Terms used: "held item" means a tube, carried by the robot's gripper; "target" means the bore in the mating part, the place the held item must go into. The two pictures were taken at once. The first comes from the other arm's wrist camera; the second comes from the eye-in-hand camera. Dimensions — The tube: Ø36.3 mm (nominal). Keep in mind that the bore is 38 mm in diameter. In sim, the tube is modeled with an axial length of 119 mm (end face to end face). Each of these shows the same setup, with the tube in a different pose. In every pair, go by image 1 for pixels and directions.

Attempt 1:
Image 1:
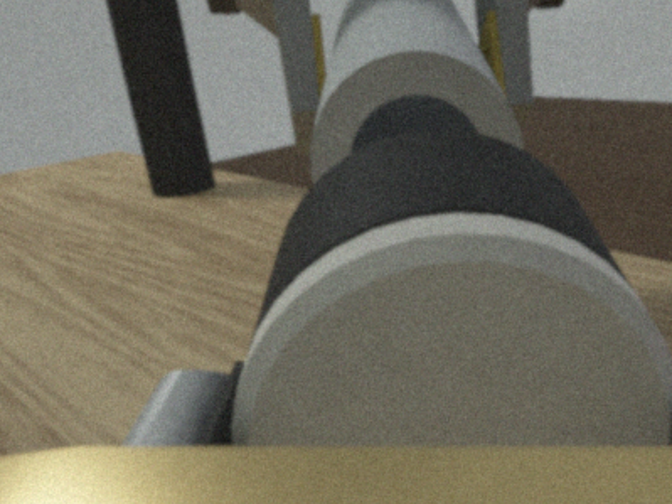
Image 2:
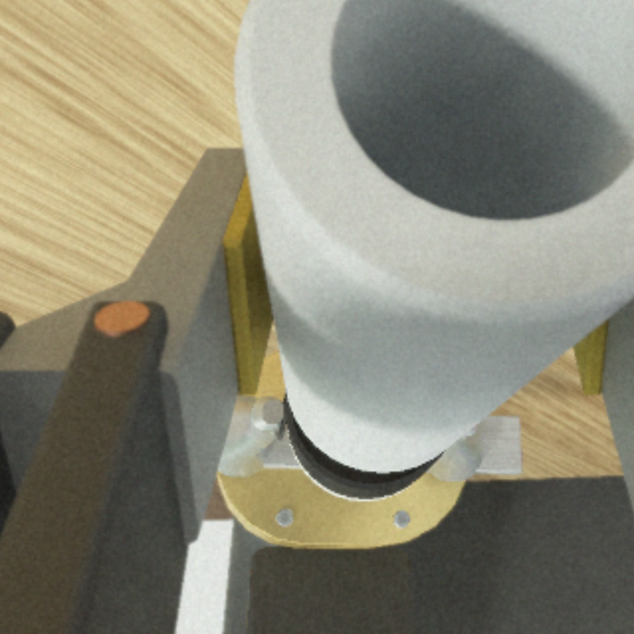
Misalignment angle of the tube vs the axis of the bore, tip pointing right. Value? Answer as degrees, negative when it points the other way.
0

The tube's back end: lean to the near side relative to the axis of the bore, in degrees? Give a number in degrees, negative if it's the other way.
1

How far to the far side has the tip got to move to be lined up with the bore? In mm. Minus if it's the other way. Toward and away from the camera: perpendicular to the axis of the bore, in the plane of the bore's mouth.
3.1
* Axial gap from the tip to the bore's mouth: 47.0 mm

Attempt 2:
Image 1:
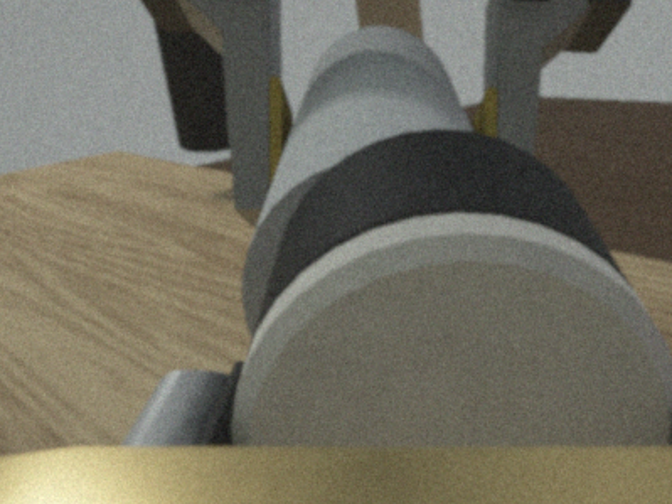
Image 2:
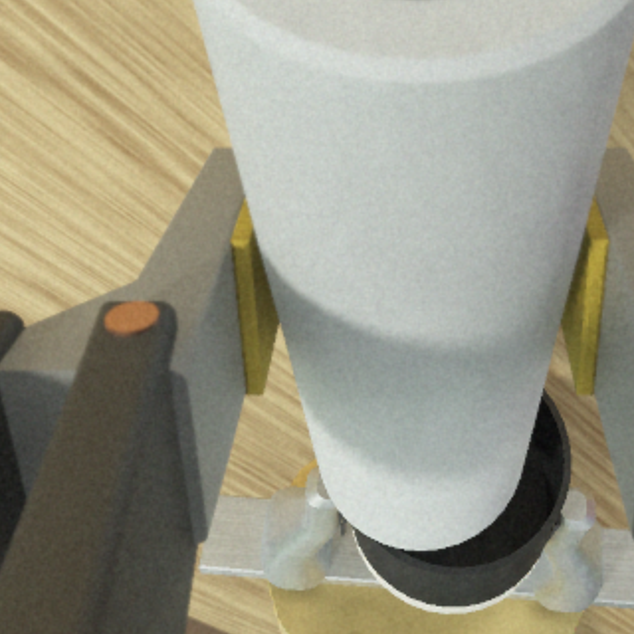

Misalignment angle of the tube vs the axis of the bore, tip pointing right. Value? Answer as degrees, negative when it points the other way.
1

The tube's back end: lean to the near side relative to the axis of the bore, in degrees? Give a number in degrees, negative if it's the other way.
-1

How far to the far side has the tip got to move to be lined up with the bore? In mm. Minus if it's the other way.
-0.8
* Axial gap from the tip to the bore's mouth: 1.2 mm

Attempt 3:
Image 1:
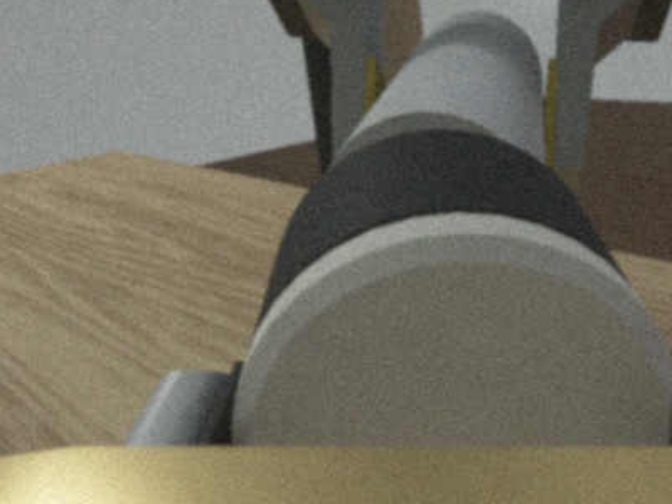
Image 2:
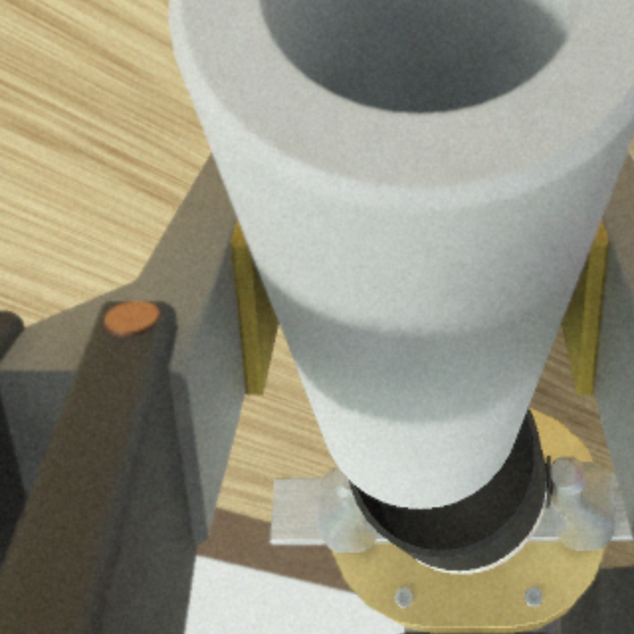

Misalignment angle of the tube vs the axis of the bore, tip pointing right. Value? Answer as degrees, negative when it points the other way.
-9

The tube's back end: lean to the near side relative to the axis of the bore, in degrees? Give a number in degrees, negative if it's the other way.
-1

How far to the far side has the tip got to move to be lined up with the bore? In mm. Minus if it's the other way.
-2.5
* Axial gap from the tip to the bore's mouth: 29.8 mm

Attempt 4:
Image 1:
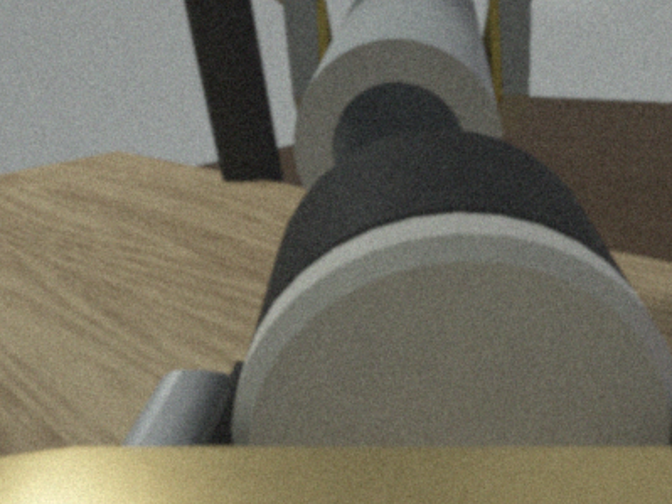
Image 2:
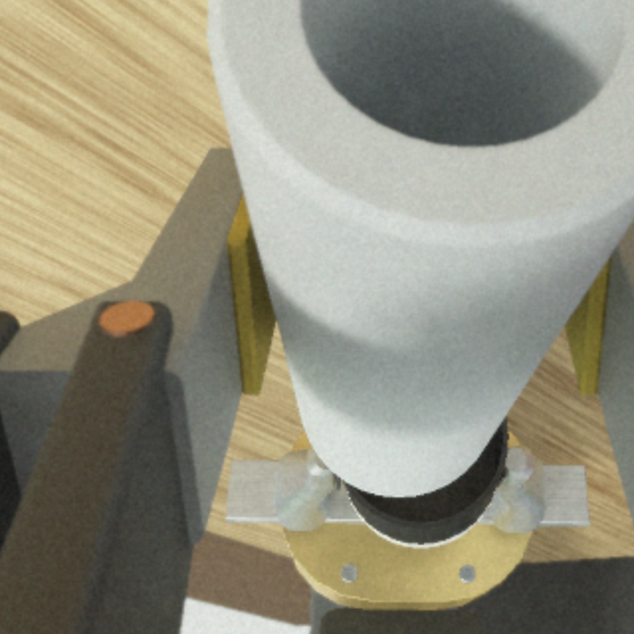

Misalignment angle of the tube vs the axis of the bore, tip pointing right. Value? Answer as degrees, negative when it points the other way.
-3

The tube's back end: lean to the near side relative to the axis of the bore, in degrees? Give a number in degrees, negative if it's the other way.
2

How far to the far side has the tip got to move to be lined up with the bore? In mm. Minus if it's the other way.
4.5
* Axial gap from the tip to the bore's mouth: 51.6 mm

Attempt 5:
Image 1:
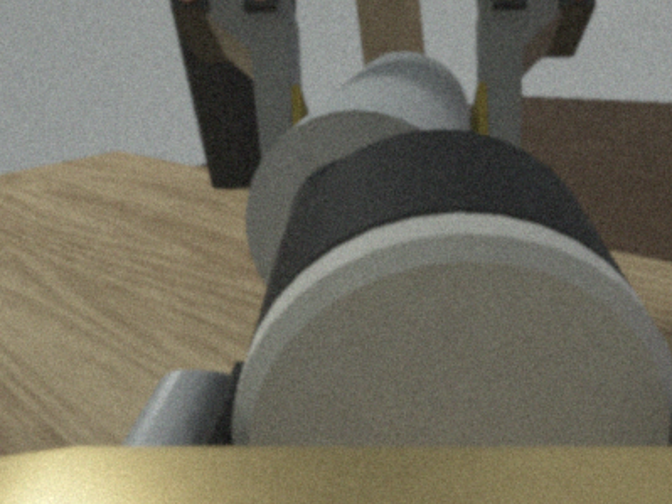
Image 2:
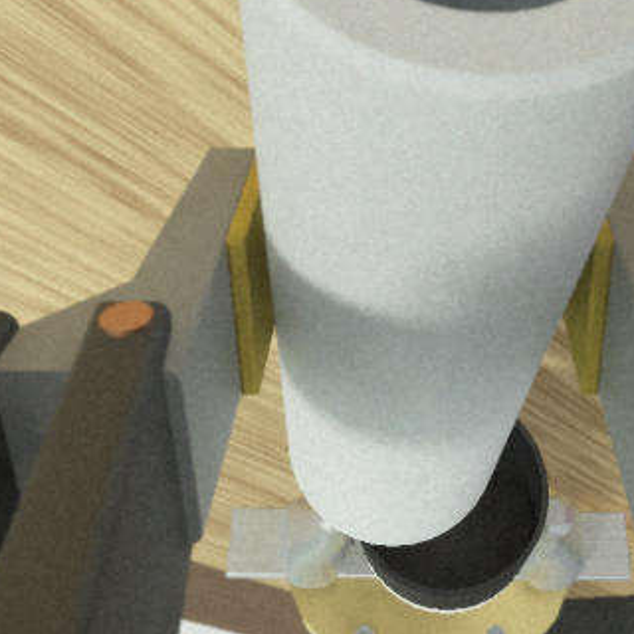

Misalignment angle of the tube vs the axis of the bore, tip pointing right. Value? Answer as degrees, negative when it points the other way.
-5

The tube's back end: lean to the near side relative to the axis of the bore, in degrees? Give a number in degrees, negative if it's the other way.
-5

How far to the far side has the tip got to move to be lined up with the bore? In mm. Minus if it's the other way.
-2.5
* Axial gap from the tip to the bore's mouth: 30.3 mm

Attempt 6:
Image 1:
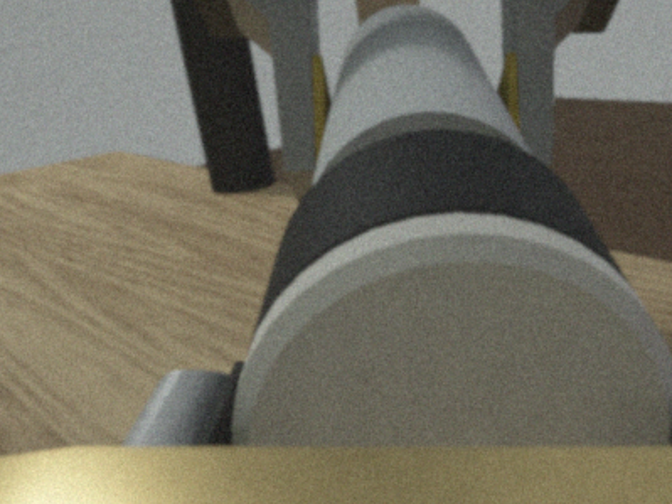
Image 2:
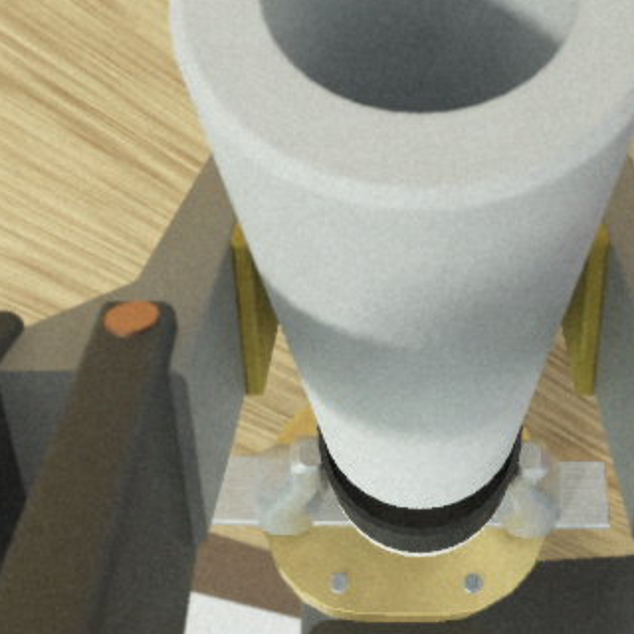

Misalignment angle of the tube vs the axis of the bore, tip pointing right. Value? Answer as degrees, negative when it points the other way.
0

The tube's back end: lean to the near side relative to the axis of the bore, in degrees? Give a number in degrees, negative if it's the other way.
0

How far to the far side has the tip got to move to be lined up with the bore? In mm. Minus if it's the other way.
0.0
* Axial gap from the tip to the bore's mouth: 18.3 mm
